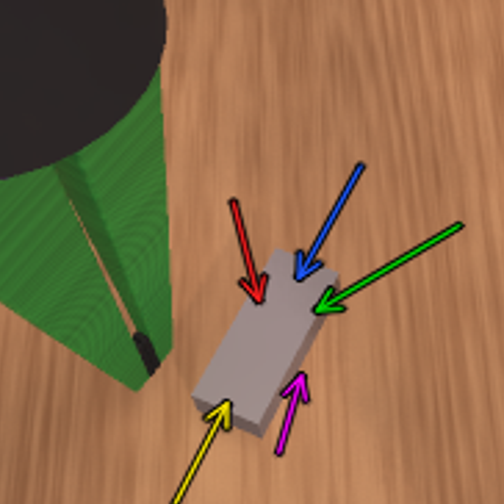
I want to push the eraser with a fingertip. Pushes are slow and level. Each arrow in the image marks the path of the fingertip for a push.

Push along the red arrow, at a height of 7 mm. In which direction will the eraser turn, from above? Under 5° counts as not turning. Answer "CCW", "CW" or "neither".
CW
